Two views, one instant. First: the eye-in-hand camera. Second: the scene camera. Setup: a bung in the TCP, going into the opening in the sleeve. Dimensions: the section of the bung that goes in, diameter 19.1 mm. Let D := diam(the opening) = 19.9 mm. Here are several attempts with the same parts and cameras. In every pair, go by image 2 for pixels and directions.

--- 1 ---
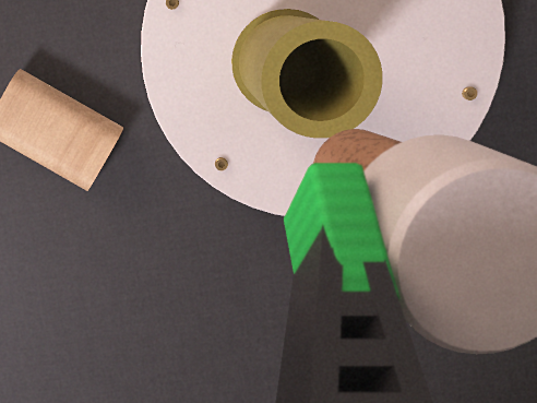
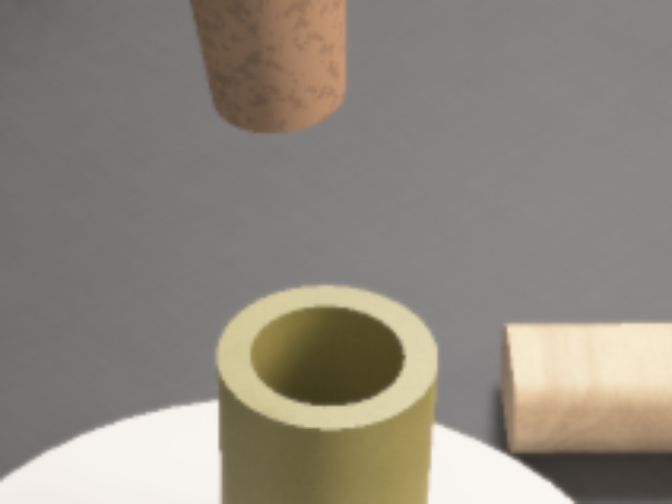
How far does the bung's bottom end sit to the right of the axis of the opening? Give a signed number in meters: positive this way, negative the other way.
-0.0065
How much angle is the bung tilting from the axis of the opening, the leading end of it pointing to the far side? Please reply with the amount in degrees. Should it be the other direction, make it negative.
3
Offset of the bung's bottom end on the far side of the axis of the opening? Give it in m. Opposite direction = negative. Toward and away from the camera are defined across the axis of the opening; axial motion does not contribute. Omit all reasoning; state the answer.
0.0122
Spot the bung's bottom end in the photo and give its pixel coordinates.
(279, 91)

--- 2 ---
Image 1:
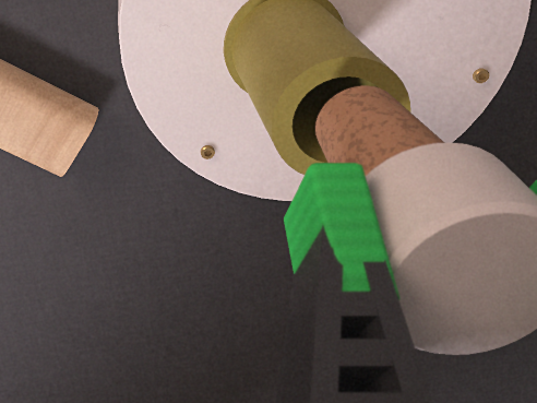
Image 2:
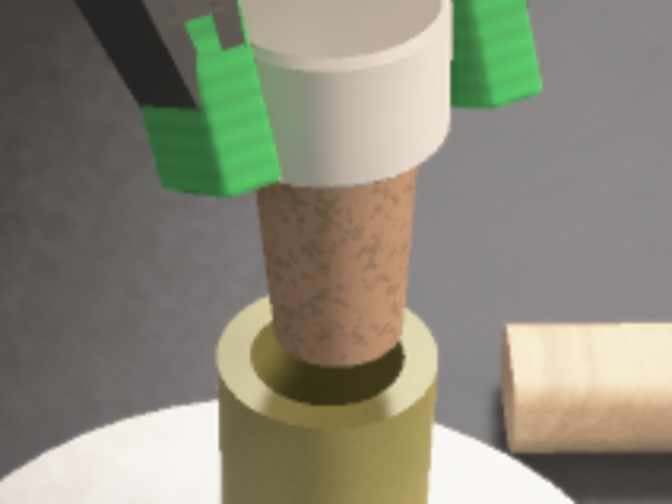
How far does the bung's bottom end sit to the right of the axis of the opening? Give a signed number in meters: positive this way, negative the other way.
0.0013
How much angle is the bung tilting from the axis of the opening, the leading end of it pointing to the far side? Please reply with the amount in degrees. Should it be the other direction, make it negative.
-2
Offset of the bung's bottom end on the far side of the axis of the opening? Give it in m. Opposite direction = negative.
-0.0029
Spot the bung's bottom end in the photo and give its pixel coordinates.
(338, 326)

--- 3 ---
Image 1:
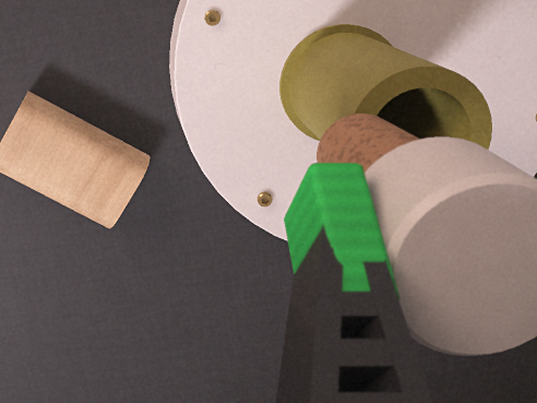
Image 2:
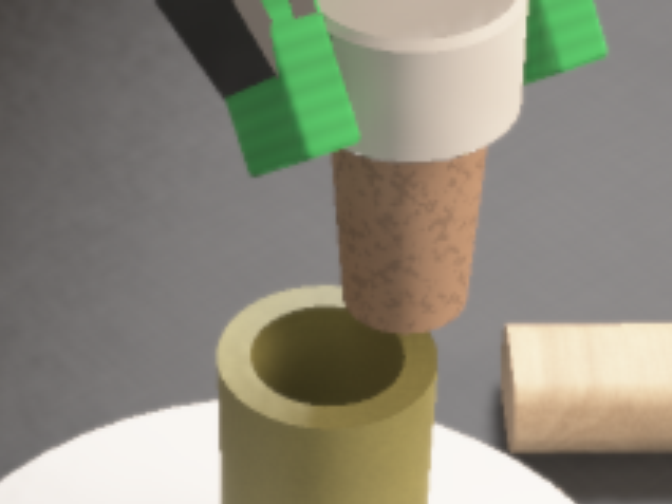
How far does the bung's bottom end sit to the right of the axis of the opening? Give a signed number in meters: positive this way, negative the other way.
0.0096
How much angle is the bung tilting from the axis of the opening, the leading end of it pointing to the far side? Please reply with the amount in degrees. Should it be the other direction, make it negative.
-1
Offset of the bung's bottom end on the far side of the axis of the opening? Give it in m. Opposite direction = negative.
0.0093
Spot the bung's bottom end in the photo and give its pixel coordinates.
(404, 294)

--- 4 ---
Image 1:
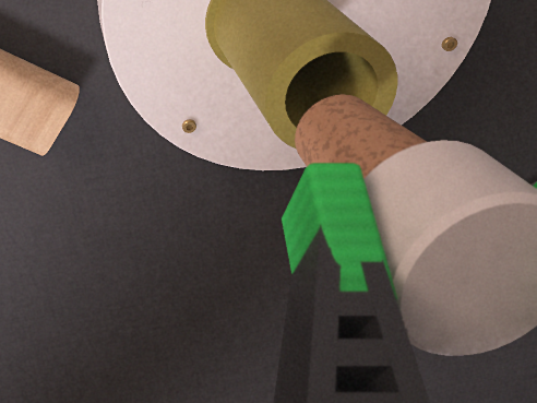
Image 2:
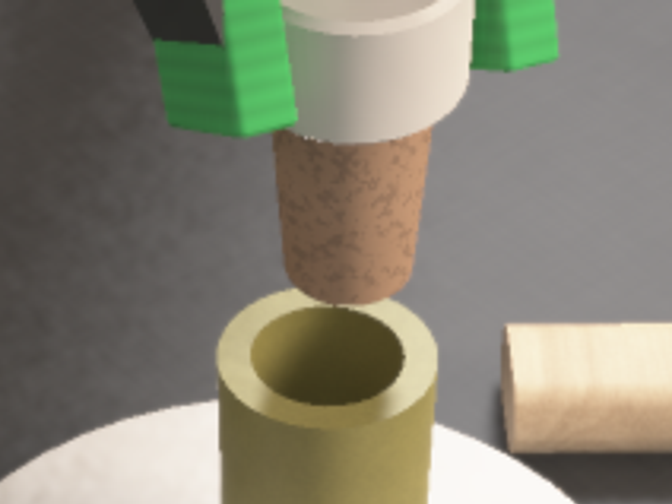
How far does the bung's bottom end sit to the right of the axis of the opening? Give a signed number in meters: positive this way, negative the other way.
0.0023
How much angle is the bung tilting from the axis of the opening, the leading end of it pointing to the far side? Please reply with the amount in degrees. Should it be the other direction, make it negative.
5
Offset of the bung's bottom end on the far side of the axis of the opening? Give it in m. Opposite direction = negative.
0.0038
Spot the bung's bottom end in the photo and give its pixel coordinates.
(348, 261)

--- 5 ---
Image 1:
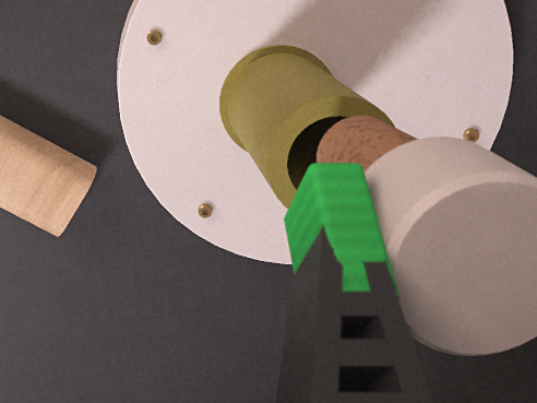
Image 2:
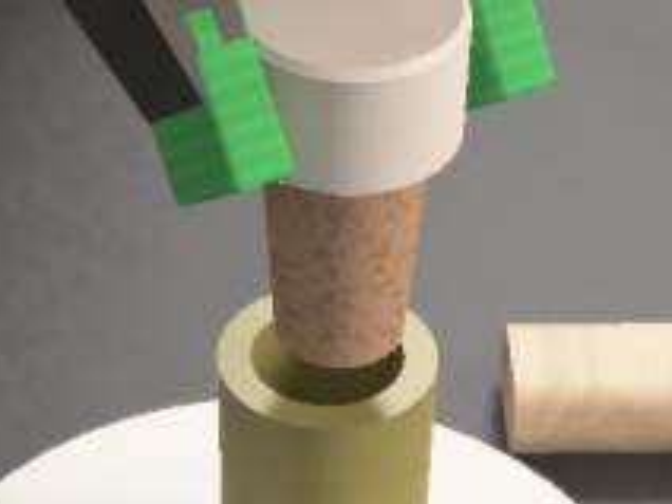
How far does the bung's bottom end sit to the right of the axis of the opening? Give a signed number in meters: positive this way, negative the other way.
0.0014
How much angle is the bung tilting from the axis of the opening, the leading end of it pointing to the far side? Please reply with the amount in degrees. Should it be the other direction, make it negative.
1
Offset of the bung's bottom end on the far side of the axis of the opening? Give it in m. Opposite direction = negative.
-0.0045
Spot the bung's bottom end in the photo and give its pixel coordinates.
(339, 324)

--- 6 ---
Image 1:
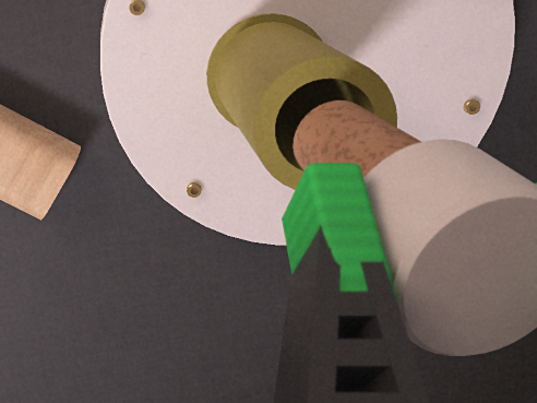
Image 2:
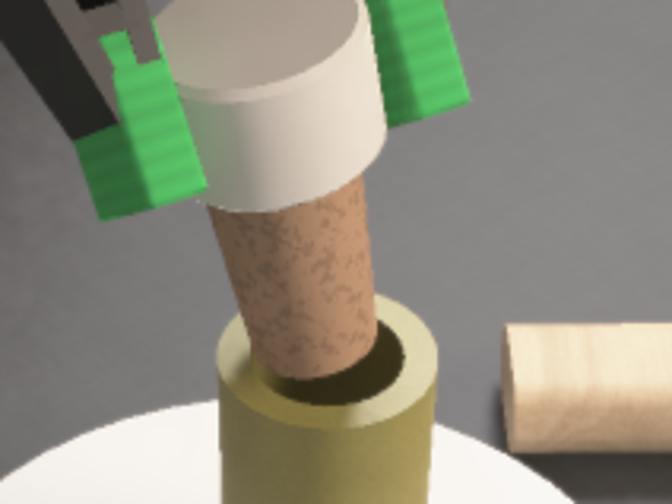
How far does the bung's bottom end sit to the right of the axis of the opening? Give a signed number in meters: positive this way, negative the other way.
-0.0017
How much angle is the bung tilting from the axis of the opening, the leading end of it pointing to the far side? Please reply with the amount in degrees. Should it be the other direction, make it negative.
-1
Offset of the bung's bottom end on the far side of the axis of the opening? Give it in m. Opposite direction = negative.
0.0010
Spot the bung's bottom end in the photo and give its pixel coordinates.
(314, 337)
